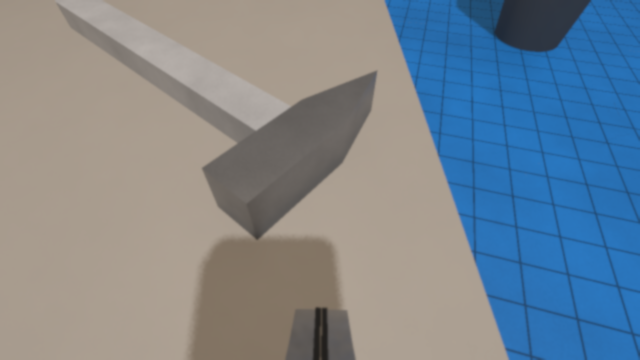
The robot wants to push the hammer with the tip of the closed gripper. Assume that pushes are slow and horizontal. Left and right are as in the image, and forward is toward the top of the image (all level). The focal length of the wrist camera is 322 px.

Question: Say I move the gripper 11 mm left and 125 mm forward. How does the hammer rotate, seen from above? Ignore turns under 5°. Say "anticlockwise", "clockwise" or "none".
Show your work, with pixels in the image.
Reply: The push goes from [321, 320] to [300, 87].
In the image, it goes mostly up.
The center of mass is at [275, 134]. Projected to the push's height, it's at [274, 130].
The push's line passes right of the center of mass.
Pushing up, right of the center of mass, turns it counterclockwise.
Answer: anticlockwise

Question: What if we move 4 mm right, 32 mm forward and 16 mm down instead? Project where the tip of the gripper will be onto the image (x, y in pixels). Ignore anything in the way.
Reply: [330, 251]

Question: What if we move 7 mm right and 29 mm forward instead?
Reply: [340, 238]

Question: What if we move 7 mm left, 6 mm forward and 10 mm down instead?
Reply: [301, 311]

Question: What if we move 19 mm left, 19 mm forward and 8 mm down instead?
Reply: [270, 273]

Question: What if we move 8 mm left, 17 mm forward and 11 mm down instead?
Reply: [298, 281]
